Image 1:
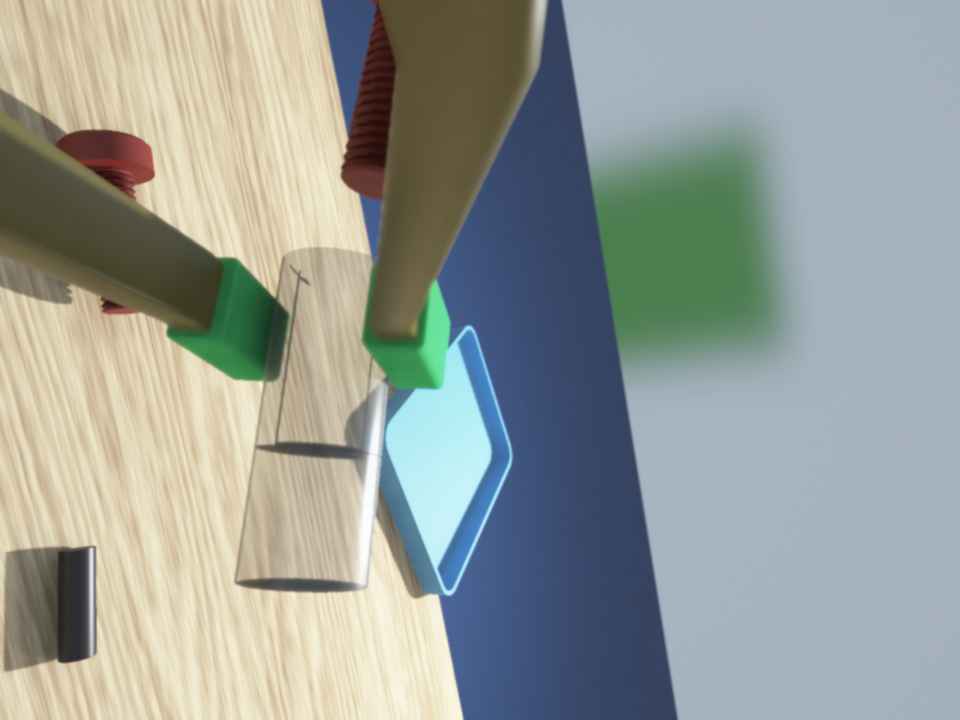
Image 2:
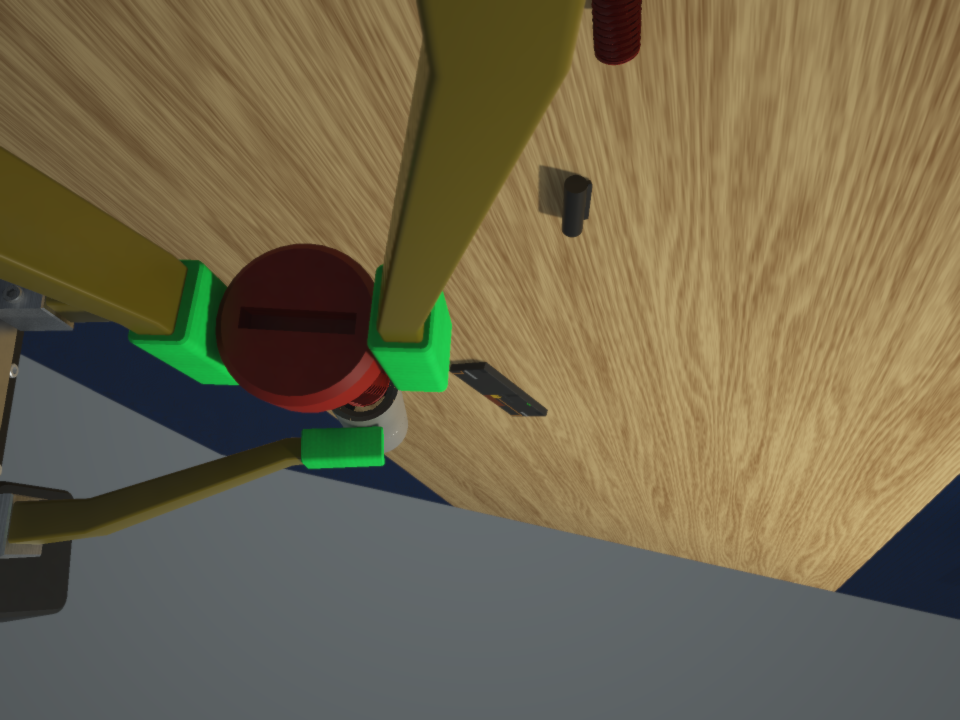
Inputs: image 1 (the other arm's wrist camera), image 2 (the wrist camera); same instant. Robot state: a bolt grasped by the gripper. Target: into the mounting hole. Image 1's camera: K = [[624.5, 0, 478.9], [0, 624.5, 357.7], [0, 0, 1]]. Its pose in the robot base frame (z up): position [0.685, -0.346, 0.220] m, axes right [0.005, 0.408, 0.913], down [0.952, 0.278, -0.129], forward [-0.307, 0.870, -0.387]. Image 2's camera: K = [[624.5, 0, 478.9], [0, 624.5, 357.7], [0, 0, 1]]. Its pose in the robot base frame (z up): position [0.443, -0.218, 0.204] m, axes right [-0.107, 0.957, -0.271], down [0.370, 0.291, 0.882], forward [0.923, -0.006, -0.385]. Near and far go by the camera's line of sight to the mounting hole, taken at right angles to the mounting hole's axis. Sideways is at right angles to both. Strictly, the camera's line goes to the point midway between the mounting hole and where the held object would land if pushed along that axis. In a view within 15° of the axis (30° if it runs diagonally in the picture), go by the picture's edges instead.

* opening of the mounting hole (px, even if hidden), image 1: (340, 271)
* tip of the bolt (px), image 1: (375, 186)
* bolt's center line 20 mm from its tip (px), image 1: (392, 103)
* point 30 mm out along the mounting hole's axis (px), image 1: (356, 142)
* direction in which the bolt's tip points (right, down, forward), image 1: [-0.16, 0.97, -0.18]
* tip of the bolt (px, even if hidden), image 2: (362, 378)
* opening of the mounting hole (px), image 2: (360, 384)
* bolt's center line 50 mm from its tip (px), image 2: (315, 336)
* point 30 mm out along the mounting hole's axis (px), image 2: (347, 353)
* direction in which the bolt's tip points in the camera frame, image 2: [0.00, 0.20, 0.98]
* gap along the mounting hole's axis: 21.2 mm
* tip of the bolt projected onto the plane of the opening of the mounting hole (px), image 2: (370, 397)
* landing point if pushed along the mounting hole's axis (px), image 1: (365, 277)

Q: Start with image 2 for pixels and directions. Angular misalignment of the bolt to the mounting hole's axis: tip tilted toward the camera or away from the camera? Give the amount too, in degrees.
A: away, 4 degrees

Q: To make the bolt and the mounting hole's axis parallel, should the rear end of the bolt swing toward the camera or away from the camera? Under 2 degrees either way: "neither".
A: away

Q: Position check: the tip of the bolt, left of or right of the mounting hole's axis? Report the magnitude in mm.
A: right, 1.0 mm

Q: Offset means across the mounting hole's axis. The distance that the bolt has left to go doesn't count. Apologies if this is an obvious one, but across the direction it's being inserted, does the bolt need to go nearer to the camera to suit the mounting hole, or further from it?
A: further

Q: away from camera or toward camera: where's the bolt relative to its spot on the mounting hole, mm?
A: toward camera, 5.2 mm

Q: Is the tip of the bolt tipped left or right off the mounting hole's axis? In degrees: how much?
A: right, 6 degrees

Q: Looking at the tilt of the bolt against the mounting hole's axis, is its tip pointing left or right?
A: right
